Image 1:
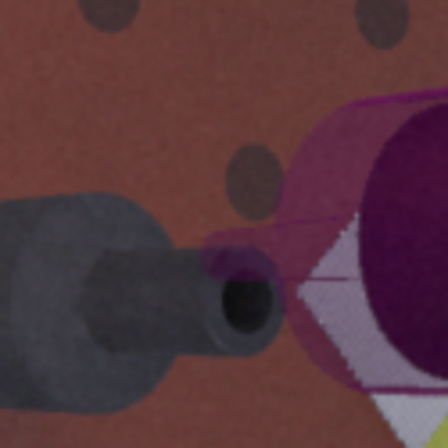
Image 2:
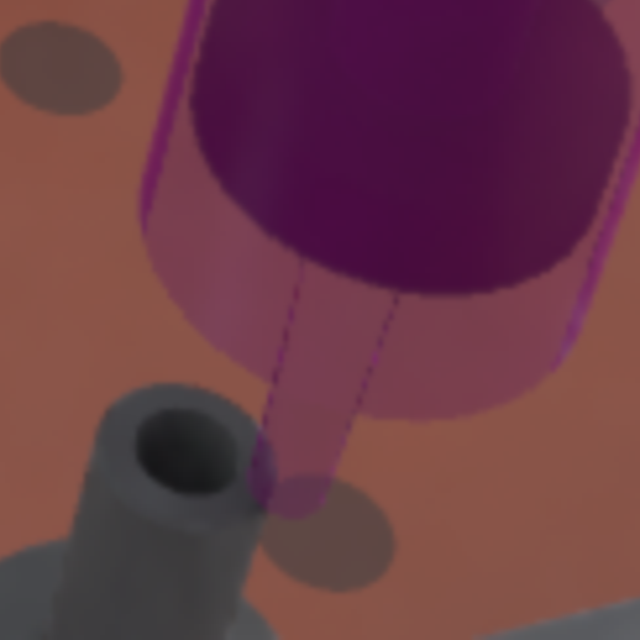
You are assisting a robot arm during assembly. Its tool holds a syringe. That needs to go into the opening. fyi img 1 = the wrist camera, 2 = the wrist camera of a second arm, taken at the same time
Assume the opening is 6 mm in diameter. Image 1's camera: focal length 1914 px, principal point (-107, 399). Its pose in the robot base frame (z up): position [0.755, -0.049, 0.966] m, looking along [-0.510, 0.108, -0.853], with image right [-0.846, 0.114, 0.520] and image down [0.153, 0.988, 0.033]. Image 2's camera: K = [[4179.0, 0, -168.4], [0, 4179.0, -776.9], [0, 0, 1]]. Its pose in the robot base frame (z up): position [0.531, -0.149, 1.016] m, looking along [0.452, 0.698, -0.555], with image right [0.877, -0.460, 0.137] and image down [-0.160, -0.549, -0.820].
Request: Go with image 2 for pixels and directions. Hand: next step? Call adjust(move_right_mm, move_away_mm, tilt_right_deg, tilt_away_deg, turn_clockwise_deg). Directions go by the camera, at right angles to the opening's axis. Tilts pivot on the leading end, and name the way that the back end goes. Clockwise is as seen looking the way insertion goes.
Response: adjust(-5.6, 0.7, 0, 0, 0)
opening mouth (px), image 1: (247, 300)
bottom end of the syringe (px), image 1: (218, 255)
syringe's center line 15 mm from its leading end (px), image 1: (340, 248)
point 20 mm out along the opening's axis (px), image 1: (416, 297)
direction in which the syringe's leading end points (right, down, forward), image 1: [-0.52, -0.03, 0.86]
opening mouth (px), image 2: (187, 451)
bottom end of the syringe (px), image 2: (286, 487)
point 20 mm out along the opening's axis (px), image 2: (258, 198)
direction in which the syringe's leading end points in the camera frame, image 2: [-0.14, 0.82, 0.56]
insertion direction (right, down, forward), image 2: [-0.14, 0.82, 0.56]
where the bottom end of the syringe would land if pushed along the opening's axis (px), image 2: (283, 495)
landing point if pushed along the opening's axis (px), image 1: (212, 255)
